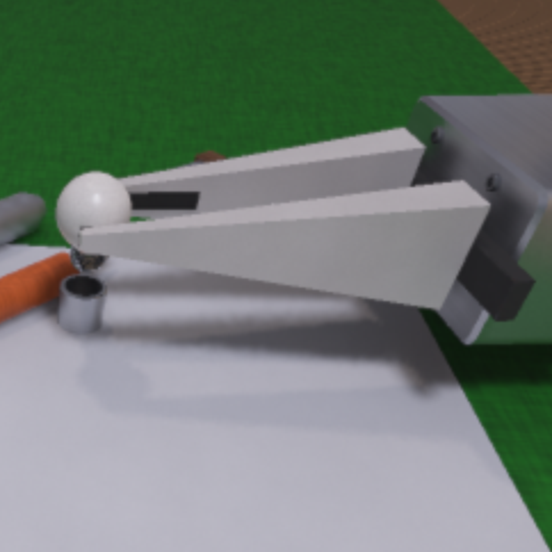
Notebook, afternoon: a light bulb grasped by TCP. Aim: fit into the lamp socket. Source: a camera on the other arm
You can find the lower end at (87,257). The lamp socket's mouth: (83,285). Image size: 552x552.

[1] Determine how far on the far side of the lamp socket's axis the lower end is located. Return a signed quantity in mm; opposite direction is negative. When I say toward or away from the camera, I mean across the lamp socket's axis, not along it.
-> -4.0
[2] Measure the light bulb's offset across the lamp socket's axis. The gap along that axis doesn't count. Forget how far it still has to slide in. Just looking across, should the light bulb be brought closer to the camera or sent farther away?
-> farther away
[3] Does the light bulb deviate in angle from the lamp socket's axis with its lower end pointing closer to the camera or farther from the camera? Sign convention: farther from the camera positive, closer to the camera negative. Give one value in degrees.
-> +31
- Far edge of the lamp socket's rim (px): (85,276)
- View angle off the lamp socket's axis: 60°
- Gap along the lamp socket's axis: 13.1 mm
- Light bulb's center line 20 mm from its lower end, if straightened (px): (94,200)
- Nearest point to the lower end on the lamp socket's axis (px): (88,251)
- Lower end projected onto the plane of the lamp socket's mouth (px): (83,291)
